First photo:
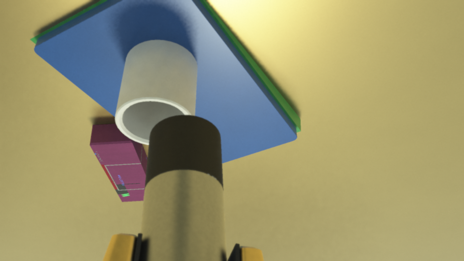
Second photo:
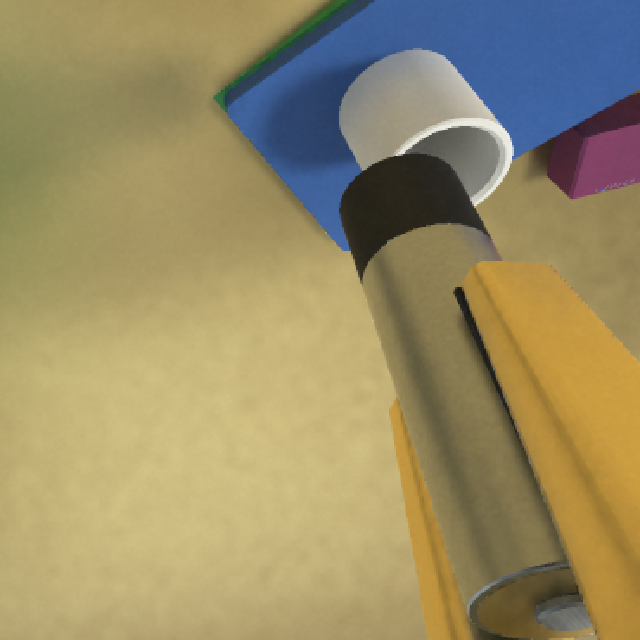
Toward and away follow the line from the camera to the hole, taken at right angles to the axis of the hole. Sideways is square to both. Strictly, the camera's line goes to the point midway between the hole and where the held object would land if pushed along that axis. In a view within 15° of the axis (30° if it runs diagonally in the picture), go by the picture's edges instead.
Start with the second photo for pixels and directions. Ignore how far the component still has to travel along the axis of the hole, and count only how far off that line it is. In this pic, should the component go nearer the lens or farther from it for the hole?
Farther
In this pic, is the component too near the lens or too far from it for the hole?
Too near
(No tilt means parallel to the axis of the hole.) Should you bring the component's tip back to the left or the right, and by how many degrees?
The left, 4°
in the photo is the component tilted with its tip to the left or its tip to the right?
right
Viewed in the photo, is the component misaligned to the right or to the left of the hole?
Left
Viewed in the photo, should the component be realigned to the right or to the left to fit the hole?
Right
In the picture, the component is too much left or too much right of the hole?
Too much left
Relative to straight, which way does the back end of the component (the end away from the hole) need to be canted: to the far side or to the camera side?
Far side
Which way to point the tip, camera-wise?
Toward the camera.
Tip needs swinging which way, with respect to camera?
Toward the camera.
